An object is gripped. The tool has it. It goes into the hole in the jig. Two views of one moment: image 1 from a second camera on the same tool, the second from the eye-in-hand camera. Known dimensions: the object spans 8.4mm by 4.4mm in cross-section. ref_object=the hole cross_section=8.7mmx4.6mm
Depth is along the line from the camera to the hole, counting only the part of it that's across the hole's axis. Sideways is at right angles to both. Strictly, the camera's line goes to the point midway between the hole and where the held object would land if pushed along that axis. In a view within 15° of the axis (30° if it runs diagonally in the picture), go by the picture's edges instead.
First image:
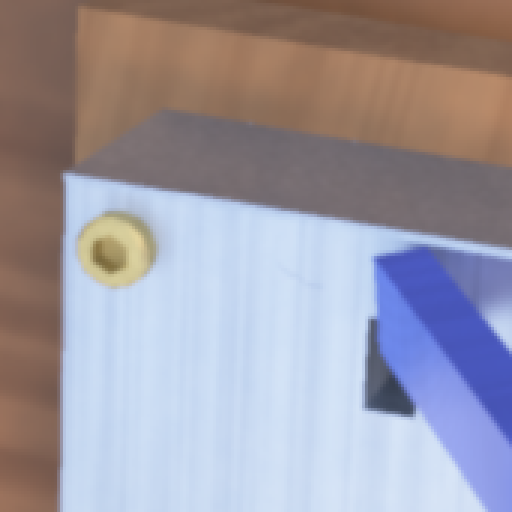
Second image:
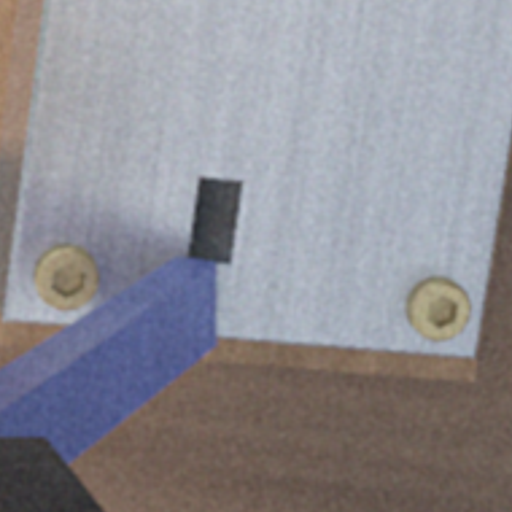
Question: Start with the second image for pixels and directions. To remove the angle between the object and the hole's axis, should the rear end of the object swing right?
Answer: yes

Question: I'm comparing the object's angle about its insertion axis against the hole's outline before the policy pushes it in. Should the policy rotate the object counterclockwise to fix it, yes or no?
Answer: No.

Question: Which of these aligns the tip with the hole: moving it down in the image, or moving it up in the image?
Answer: up

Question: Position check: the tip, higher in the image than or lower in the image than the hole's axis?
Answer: lower
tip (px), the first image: (403, 299)
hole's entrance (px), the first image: (391, 367)
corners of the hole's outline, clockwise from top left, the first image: (368, 316), (421, 325), (415, 418), (362, 408)
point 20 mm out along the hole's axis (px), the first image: (295, 480)
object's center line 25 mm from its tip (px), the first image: (495, 425)
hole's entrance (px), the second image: (215, 220)
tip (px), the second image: (196, 301)
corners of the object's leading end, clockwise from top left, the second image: (175, 256), (217, 262), (216, 346), (174, 339)
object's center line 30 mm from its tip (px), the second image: (58, 399)
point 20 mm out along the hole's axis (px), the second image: (268, 282)
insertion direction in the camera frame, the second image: [-0.13, -0.14, 0.98]
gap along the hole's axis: 2 mm
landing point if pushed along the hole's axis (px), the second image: (190, 293)
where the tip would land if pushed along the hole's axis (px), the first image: (413, 287)

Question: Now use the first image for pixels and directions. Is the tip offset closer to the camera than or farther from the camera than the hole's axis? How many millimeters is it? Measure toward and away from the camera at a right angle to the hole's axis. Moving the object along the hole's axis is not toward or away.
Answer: closer, 7 mm
